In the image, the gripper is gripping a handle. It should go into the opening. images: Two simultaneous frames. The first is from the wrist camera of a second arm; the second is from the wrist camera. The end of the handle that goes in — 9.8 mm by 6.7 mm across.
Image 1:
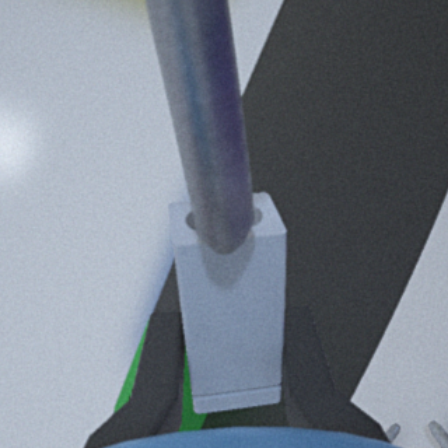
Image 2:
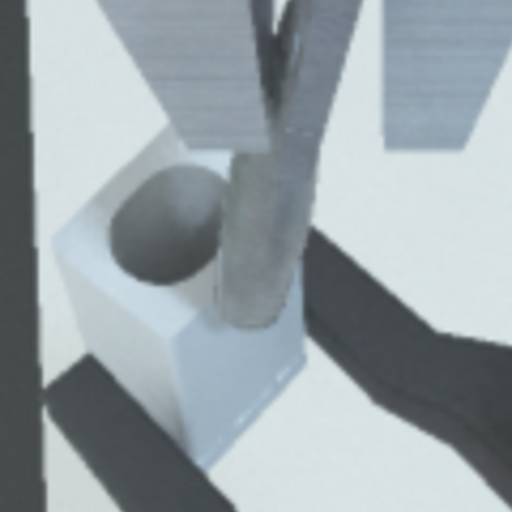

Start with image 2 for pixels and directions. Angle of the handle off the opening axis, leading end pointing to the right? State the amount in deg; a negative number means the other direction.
-3
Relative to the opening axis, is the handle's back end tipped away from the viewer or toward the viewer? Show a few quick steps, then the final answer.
Leading end at (249, 288)
50 mm back along its center line: (279, 151)
If it were straight, that would be at (216, 15)
The difference has a component of 134.9 px toward the viewer
At about 12.28 px/mm, that's 134.9 / 12.28 = 11.0 mm
Its back end leans asin(11.0 / 50) = 13° that way, so its leading end points away from the viewer
Final answer: Toward
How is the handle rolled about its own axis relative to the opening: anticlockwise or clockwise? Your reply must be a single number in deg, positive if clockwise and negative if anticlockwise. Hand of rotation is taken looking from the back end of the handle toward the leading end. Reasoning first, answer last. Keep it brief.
Across its leading end, its midline runs from (228, 286) to (270, 290)
Matched to the opening, that would run from (233, 274) to (265, 302)
So it's rolled about 36° anticlockwise
Final answer: -36
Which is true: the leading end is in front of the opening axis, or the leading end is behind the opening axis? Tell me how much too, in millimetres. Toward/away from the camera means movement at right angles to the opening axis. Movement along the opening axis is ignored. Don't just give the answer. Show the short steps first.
Image 2: leading end at (249, 288), opening at (174, 224)
Image 1: leading end at (229, 242), opening at (224, 216)
Let g be the gap along the axis, d the offset away from image 2's camera, and s the offset to the right in image 2
s ≈ 6.1 mm
In image 2 it looks -7.2 mm out along the axis: 0.43 g + 0.9 d - 0.03 s = -7.2
In image 1 it looks -4.0 mm out along the axis: 0.87 g + 0.41 d - 0.26 s = -4.0
Solving: g = 1.2 mm, d = -8.4 mm
Final answer: In front, 8.4 mm
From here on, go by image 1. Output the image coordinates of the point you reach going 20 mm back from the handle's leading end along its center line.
(211, 135)
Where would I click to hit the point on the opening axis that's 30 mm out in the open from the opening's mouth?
(211, 46)
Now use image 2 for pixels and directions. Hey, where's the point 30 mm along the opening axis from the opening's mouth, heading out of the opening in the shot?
(144, 70)
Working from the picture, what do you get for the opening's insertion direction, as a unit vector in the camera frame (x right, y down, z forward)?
[-0.07, 0.39, 0.92]
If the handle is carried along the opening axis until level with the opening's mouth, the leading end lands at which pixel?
(250, 292)
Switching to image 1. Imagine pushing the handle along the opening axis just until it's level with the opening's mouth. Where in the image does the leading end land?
(229, 248)
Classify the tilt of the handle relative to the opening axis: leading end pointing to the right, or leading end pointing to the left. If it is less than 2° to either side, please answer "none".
Right
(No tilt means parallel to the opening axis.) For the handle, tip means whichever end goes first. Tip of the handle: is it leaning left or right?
Right.
